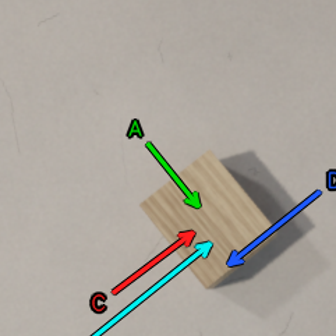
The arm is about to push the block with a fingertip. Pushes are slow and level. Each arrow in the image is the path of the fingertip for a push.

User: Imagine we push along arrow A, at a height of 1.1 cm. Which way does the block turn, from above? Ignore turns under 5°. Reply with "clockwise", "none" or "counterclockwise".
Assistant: none
